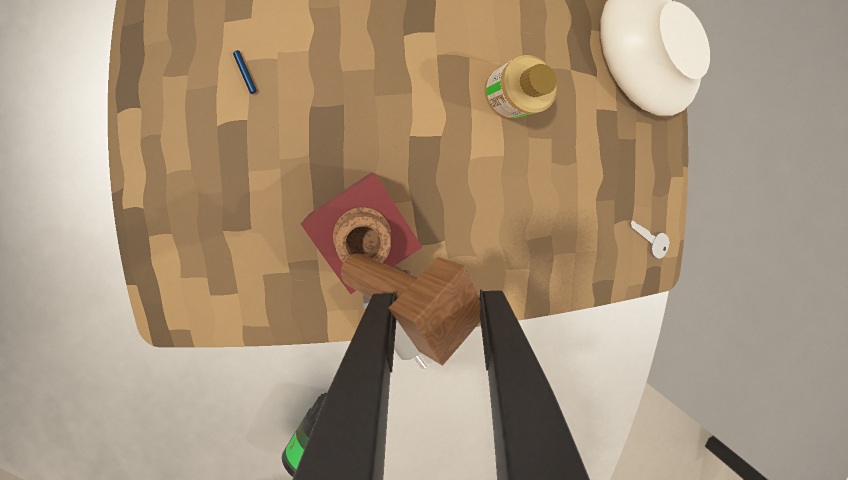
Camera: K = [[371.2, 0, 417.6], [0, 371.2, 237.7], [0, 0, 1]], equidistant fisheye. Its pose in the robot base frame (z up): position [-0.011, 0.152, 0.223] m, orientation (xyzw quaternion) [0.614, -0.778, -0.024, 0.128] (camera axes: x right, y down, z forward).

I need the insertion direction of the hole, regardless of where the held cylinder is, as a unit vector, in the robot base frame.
[0.00, 0.00, -1.00]
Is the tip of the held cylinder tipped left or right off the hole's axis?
left
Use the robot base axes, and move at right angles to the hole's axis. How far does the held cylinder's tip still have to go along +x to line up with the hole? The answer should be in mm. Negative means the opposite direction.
8
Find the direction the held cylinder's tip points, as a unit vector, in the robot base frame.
[0.15, 0.48, -0.86]
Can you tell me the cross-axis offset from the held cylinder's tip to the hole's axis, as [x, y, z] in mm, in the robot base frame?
[7.8, -6.3, 0.0]
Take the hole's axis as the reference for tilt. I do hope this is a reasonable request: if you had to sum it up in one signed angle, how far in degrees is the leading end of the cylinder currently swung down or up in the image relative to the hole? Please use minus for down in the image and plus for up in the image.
+2°
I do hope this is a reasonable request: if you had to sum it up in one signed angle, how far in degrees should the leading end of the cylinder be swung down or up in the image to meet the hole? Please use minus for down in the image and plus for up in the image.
-2°
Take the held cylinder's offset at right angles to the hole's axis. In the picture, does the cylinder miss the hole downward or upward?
It misses downward in the picture.
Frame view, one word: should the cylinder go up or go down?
up
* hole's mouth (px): (363, 244)
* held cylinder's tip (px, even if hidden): (354, 269)
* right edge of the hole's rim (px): (380, 243)
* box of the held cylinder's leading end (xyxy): [342, 256, 365, 282]
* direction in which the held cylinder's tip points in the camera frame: [-0.64, -0.19, 0.74]
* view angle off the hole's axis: 12°
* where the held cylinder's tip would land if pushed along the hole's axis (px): (354, 263)
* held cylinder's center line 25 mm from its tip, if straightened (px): (354, 288)
